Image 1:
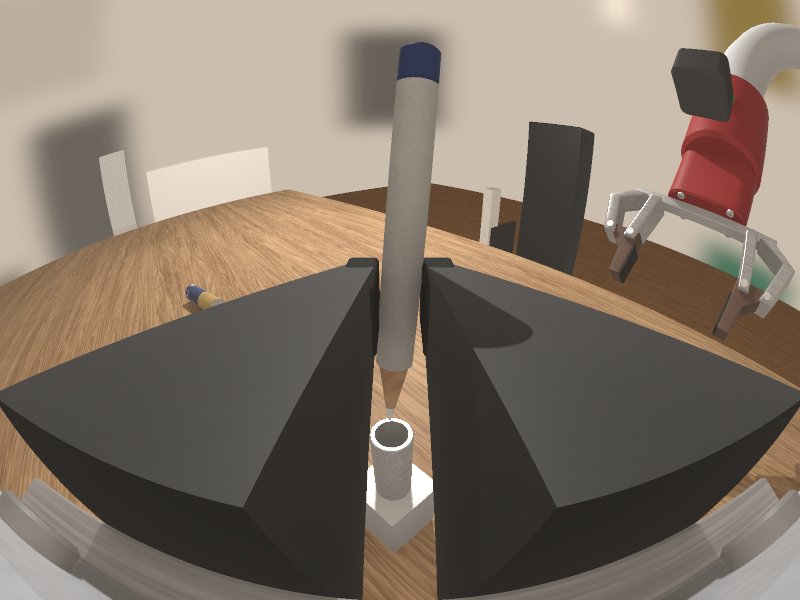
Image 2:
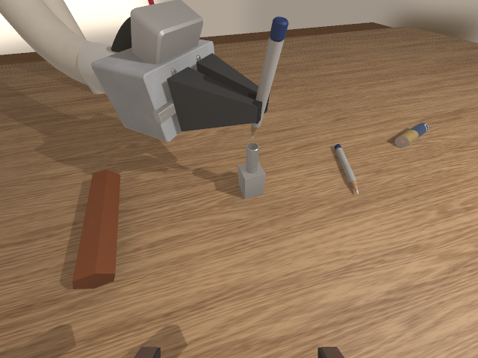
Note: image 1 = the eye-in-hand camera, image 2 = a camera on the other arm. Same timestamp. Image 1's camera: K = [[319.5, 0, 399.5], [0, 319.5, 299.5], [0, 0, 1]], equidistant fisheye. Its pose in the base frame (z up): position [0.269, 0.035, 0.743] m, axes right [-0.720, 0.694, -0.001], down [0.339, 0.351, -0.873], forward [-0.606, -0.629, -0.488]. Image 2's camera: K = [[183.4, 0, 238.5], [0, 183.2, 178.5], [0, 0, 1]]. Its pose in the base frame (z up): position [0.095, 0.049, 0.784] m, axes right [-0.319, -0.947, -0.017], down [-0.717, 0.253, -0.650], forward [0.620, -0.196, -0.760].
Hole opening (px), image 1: [391, 433]
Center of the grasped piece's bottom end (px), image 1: [389, 419]
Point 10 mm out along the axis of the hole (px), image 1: [390, 412]
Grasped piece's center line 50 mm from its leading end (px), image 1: [405, 235]
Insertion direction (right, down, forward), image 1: [0.00, 0.87, 0.49]
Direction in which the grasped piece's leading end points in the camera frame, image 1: [-0.08, 0.94, 0.32]
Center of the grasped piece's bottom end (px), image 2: [252, 138]
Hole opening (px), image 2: [252, 146]
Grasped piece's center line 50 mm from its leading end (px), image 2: [263, 91]
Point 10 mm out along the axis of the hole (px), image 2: [253, 138]
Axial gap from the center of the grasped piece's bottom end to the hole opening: 8.8 mm
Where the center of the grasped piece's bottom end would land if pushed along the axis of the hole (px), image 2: [251, 145]
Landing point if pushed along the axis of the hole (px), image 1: [390, 437]

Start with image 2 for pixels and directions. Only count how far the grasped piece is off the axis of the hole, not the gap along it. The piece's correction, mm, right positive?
1.1 mm

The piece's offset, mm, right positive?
-1.1 mm

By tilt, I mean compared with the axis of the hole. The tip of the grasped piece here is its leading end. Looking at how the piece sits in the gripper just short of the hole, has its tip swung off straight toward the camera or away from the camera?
Its tip has swung 8.1° away from the camera.

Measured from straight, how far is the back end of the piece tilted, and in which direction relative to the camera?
8.1°, toward the camera

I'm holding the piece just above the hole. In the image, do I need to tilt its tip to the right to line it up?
Yes

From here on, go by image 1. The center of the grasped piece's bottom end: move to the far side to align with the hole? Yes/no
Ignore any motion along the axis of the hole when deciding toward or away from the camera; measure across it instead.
Yes

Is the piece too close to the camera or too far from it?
Too close
